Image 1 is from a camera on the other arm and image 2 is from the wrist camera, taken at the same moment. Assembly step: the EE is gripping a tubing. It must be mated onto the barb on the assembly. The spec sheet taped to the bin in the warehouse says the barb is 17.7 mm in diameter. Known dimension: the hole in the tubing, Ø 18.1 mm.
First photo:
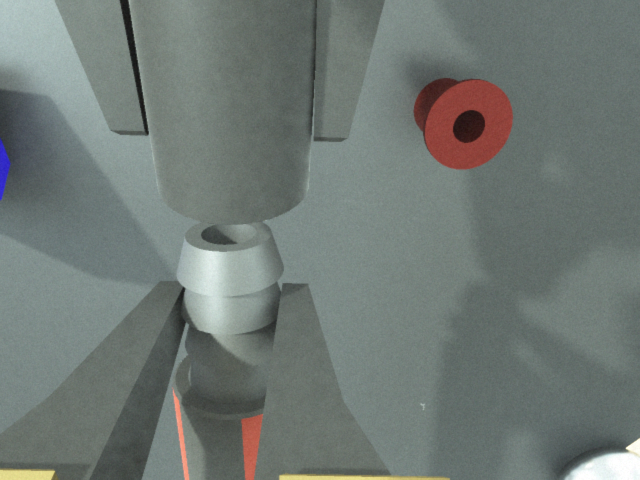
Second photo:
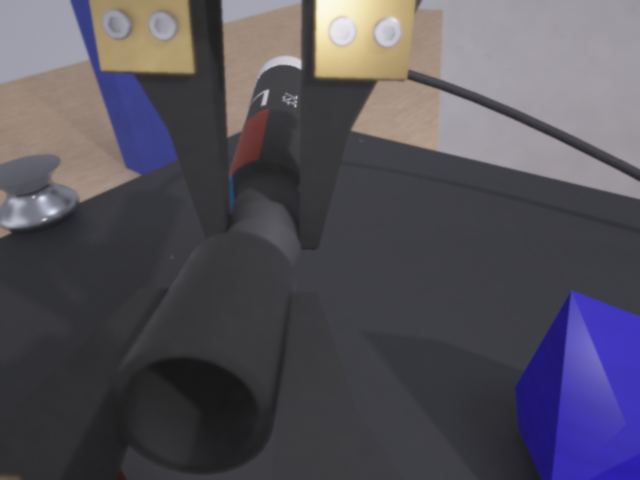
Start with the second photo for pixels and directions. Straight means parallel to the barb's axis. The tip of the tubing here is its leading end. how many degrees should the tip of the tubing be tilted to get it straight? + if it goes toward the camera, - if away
+11°
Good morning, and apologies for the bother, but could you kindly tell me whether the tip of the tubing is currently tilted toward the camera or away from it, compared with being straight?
Away
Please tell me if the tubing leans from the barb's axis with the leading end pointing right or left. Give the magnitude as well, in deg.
Right, 5 deg
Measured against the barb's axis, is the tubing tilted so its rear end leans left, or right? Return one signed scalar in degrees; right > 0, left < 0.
-5
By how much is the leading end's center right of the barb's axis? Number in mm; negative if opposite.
-3
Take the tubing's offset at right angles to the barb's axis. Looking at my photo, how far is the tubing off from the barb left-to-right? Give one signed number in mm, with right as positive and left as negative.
-3 mm
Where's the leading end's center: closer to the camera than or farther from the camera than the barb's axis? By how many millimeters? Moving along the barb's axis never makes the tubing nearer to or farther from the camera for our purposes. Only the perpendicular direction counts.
Closer, 4 mm
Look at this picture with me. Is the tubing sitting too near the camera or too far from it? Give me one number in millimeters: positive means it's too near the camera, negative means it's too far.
+4 mm
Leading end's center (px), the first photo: (235, 183)
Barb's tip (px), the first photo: (228, 233)
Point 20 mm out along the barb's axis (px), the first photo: (220, 107)
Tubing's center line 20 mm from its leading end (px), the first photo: (228, 41)
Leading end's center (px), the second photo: (240, 281)
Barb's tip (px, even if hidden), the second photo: (258, 268)
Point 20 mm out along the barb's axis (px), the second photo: (248, 337)
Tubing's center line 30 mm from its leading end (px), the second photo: (202, 385)
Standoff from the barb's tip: 10 mm
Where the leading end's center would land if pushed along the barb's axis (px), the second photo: (246, 250)
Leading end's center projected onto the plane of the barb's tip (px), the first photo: (238, 246)
